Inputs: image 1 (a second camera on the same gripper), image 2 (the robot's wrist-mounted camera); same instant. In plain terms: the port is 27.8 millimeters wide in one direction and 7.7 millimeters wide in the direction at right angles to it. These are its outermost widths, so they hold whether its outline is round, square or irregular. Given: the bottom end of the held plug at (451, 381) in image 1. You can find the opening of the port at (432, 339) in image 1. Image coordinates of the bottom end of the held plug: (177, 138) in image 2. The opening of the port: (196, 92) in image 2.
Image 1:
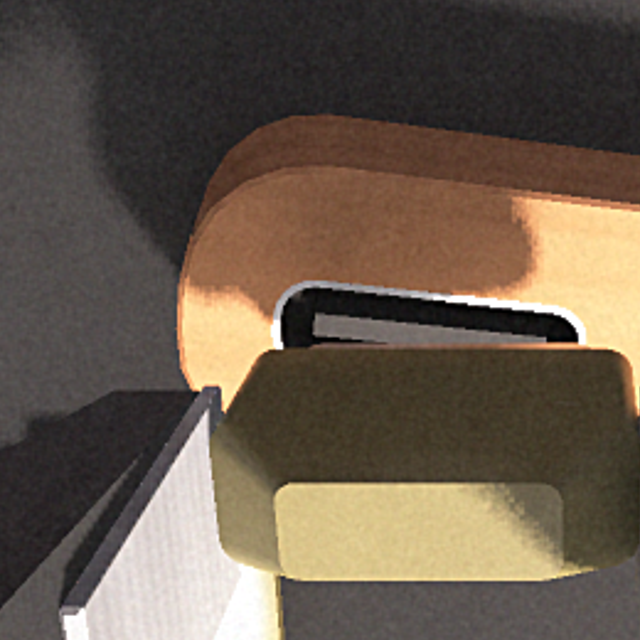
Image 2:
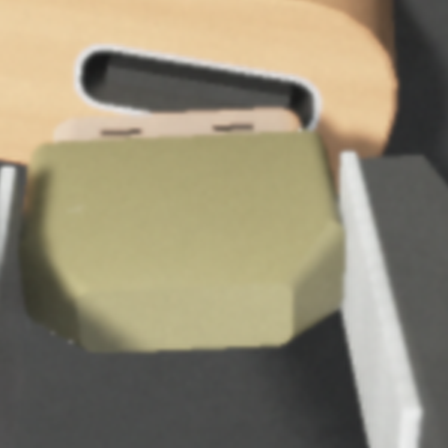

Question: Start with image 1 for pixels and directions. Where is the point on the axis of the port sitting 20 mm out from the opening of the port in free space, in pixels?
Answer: (447, 423)

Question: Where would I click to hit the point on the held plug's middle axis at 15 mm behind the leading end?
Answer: (436, 450)

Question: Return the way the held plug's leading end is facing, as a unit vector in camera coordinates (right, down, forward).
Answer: [0.00, -0.41, 0.91]

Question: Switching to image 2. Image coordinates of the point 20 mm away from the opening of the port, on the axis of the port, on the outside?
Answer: (176, 193)

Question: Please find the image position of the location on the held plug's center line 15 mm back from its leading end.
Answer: (181, 223)

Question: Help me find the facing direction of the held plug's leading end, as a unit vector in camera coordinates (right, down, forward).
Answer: [-0.02, -0.52, 0.86]

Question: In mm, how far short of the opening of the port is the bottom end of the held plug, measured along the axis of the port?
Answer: 10 mm

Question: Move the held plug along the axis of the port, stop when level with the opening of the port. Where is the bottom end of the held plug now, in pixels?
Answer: (187, 90)

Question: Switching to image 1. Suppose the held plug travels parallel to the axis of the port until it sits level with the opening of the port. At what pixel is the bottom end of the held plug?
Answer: (443, 341)

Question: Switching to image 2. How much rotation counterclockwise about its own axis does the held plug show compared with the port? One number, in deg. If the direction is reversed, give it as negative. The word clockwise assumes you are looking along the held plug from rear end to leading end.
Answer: +9

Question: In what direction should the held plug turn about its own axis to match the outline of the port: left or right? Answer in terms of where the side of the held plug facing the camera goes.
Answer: Right

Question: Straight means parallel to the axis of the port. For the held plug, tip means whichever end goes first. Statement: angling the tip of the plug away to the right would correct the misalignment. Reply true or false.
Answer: true

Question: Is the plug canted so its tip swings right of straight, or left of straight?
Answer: Left

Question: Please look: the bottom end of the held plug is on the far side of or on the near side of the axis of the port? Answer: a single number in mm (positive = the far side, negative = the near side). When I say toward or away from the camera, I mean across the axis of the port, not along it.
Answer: 0

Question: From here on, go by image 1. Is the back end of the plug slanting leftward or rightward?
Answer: It slants leftward.

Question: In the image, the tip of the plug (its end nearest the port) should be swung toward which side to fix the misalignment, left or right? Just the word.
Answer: left
